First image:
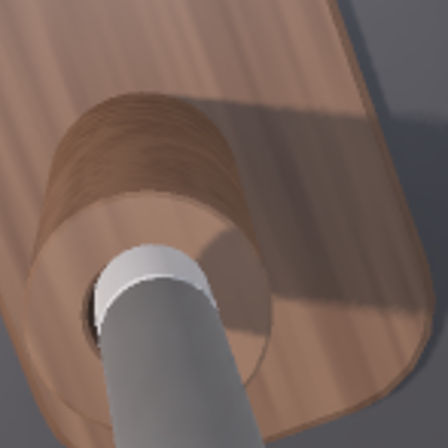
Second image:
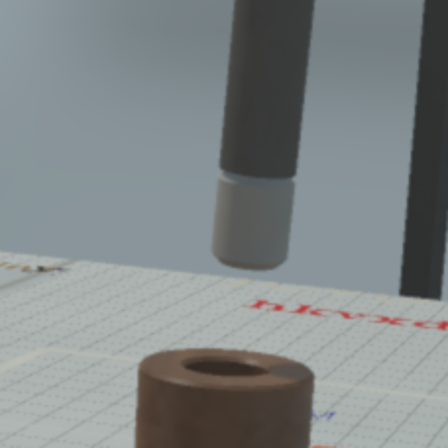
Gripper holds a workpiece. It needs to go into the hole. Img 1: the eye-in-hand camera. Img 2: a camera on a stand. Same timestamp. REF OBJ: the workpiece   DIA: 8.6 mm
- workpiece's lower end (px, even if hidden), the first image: (151, 298)
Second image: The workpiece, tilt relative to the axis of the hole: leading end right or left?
left
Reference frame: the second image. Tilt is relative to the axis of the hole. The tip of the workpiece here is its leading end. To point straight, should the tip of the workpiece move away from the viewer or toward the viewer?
toward
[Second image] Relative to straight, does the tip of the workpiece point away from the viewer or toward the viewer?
away
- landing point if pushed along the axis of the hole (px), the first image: (150, 267)
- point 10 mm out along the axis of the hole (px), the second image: (232, 277)
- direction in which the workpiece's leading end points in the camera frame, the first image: [-0.06, -0.29, 0.96]
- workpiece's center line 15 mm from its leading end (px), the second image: (261, 130)
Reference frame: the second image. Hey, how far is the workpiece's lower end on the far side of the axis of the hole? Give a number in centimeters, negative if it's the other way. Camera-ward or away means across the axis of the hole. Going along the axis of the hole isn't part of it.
0.3
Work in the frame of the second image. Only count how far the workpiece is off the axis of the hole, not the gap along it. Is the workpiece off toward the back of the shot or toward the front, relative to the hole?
Toward the back
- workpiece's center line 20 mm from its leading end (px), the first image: (171, 377)
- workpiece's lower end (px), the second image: (248, 263)
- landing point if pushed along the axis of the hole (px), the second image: (242, 360)
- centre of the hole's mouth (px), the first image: (147, 315)
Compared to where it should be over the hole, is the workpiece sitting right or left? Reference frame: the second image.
right
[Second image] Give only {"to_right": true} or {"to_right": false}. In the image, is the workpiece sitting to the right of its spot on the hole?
{"to_right": true}
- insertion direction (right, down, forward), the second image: [-0.07, 0.96, 0.26]
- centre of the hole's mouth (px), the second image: (226, 366)
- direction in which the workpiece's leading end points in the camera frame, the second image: [-0.11, 0.94, 0.32]
